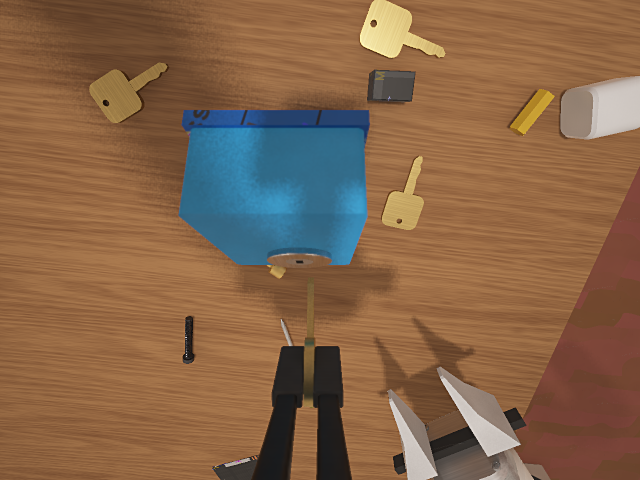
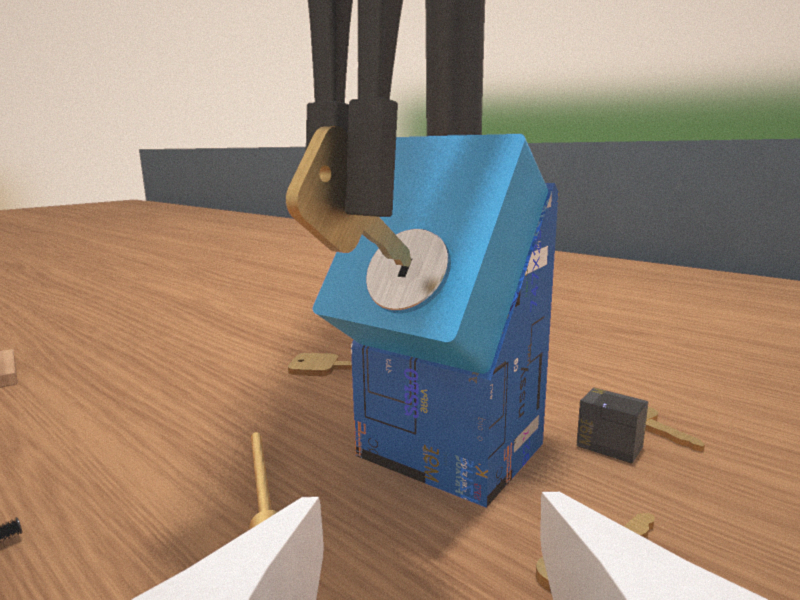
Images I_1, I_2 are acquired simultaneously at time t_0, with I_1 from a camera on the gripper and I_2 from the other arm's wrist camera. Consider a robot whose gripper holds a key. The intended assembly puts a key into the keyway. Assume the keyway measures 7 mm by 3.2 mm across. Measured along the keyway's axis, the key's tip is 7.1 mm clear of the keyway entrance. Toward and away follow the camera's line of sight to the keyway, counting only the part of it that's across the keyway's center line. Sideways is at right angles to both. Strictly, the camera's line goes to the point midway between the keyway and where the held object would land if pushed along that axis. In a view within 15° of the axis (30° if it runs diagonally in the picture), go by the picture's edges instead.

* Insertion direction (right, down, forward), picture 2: [0.47, 0.42, 0.78]
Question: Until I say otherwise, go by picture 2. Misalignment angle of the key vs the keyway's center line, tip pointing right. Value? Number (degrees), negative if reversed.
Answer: 0
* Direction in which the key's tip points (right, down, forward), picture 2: [0.47, 0.42, 0.78]
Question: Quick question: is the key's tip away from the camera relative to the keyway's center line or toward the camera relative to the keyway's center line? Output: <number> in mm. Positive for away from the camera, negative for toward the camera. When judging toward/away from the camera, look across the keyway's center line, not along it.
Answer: -5.3
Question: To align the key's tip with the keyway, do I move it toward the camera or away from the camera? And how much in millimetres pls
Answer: Away, 5.3 mm
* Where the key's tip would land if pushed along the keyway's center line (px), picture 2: (416, 273)
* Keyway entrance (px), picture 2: (404, 267)
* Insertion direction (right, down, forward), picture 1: [0.00, -0.95, 0.30]
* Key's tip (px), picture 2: (406, 263)
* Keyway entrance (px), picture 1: (299, 261)
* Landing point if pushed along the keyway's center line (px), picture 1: (311, 262)
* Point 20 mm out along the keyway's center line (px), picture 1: (298, 306)
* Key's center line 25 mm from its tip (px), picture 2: (364, 219)
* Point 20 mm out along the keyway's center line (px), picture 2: (373, 236)
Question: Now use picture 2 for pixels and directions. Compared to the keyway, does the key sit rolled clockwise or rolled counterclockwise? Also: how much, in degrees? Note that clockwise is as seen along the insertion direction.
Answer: 0°
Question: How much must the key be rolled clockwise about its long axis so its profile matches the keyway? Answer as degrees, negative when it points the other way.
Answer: 0
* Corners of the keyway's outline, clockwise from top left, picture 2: (404, 257), (412, 258), (405, 277), (397, 276)
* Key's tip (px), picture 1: (311, 277)
